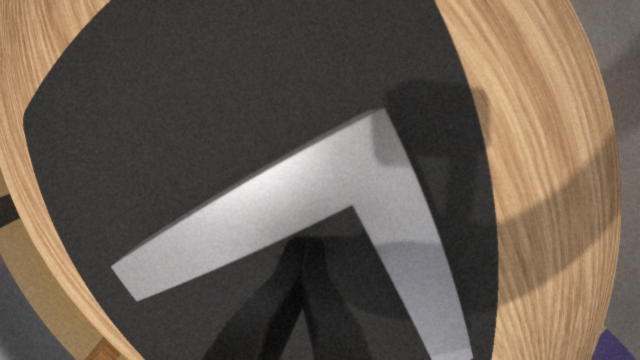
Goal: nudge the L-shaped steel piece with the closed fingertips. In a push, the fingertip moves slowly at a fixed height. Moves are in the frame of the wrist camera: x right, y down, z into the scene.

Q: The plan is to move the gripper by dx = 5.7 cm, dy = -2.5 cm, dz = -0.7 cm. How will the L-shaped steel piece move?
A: It slides along with almost no turn.
